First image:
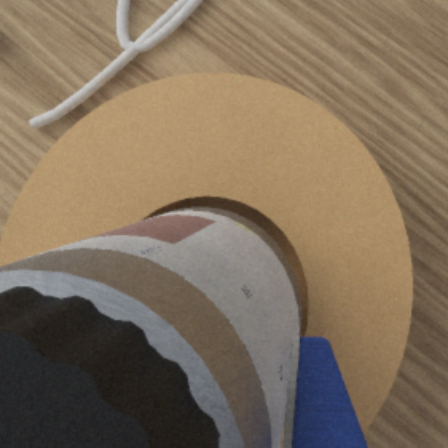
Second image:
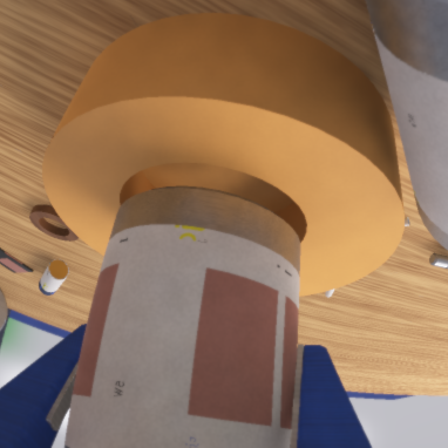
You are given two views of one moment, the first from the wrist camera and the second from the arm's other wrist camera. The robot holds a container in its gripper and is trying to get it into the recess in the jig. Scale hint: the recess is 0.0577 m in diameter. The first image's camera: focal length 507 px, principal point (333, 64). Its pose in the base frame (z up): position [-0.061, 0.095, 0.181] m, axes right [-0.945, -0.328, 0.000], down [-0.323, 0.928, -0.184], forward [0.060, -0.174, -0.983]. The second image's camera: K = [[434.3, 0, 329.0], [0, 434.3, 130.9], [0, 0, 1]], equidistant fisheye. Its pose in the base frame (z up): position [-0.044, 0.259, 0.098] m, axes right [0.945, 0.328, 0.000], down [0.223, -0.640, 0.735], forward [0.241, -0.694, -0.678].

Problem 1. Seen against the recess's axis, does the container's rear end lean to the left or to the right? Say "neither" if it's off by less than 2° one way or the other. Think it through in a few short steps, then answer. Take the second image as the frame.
Leading end at (208, 236)
50 mm back along its center line: (184, 407)
If it were straight, that would be at (184, 407)
The difference has a component of 0.0 px to the left
At about 4.06 px/mm, that's 0.0 / 4.06 = 0.0 mm
Its rear end leans asin(0.0 / 50) = 0° that way
Final answer: neither

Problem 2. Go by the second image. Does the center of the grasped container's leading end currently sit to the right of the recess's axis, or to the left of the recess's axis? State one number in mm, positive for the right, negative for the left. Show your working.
Leading end at (208, 236), recess at (211, 222)
Gap along the axis ≈ 5.2 mm
Pushed straight in, it lands at (210, 221)
Its miss has a component of 0.9 px to the left
Scale that way ≈ 3.31 px/mm
Offset = 0.9 / 3.31 = 0.3 mm
Final answer: -0.3
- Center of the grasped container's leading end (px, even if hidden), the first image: (197, 314)
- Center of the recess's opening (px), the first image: (202, 305)
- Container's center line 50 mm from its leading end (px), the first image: (117, 406)
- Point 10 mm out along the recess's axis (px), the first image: (192, 317)
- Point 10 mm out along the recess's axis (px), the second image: (206, 251)
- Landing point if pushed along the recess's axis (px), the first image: (202, 309)
